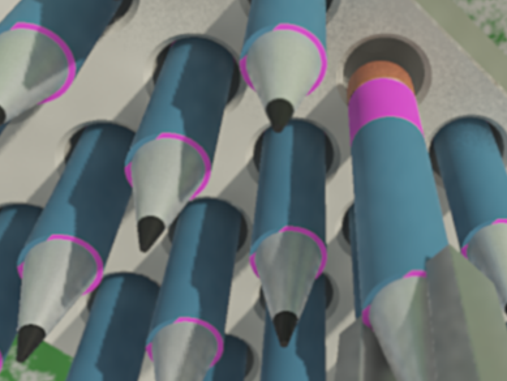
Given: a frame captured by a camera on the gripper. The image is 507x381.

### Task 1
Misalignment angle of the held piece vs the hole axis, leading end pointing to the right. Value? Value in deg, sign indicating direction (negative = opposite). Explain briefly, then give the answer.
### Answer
Leading end at [379, 89]
50 mm back along its center line: [396, 201]
If it were straight, that would be at [396, 200]
The difference has a component of 0.3 px to the left
At about 5.03 px/mm, that's 0.3 / 5.03 = 0.1 mm
Its tail end leans asin(0.1 / 50) = 0° that way
Final answer: 0
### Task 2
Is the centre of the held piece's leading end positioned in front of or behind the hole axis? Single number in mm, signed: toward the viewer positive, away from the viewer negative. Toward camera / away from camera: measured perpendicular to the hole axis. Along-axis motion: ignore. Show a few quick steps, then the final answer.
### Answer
Leading end at [379, 89], hole at [384, 77]
Gap along the axis ≈ 3.4 mm
Pushed straight in, it lands at [378, 83]
Its miss has a component of 4.7 px away from the viewer
Scale that way ≈ 3.5 px/mm
Offset = 4.7 / 3.5 = 1.3 mm
Final answer: -1.3
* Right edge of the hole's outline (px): [425, 71]
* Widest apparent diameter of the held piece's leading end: 58 px
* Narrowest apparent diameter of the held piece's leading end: 51 px
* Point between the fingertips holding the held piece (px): [416, 309]
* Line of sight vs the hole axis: 26°
